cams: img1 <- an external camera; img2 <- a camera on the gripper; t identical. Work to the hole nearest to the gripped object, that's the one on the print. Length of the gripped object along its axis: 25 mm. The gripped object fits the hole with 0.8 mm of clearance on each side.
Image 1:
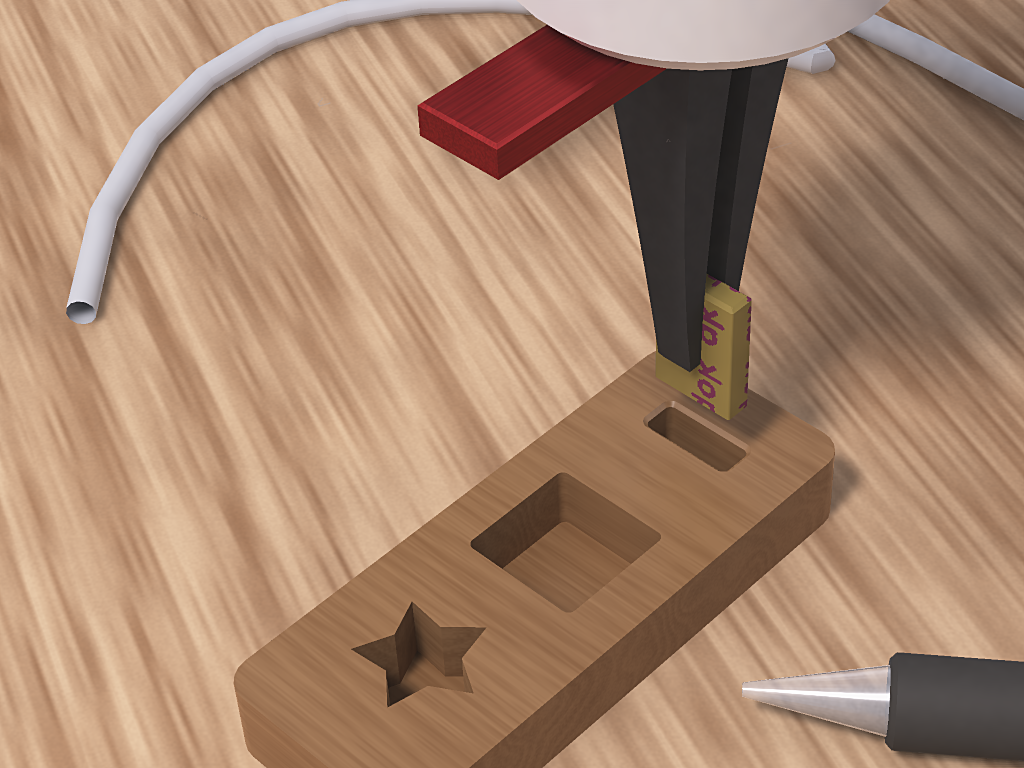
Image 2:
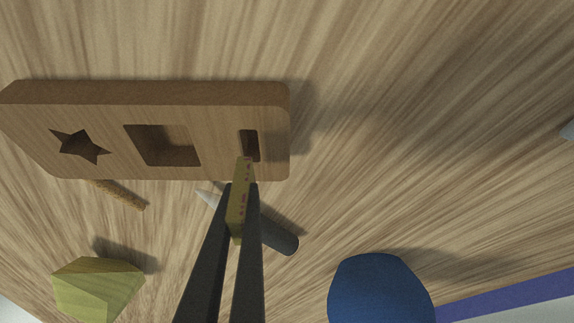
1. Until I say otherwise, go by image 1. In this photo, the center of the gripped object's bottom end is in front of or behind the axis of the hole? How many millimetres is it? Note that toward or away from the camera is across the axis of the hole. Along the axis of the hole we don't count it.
0.5 mm in front

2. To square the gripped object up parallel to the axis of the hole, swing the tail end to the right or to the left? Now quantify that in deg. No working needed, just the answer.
0°
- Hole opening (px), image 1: (696, 435)
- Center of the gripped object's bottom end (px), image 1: (700, 393)
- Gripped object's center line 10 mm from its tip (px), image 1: (701, 349)
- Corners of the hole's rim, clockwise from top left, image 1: (644, 421), (669, 401), (749, 449), (724, 470)
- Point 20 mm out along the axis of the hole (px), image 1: (698, 349)
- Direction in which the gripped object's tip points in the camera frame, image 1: [0.04, 0.73, 0.68]
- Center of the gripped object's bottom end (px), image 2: (247, 170)
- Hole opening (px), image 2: (250, 148)
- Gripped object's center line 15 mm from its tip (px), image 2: (241, 206)
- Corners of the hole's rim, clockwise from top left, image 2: (238, 130), (257, 130), (261, 163), (244, 163)
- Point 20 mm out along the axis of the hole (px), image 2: (243, 191)
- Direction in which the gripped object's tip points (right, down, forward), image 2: [0.02, -0.75, 0.66]
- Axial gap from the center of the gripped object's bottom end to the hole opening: 10.4 mm
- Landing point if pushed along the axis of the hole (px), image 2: (250, 149)
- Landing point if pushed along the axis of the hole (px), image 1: (699, 437)
